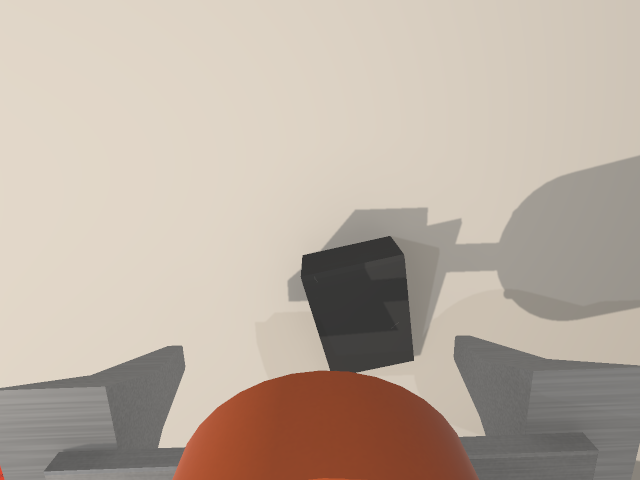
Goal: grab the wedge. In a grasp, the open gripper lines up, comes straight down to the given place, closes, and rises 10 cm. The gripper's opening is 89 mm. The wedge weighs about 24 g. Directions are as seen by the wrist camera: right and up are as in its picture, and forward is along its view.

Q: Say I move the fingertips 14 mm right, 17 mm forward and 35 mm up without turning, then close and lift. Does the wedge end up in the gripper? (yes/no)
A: yes

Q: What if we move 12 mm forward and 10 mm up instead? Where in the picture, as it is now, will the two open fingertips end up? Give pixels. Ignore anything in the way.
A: [195, 317] and [442, 309]

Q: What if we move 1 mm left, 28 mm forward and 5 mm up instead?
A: [207, 323] and [428, 315]

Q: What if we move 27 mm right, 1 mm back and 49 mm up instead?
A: [265, 206] and [537, 198]

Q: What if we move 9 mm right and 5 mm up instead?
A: [210, 341] and [480, 332]
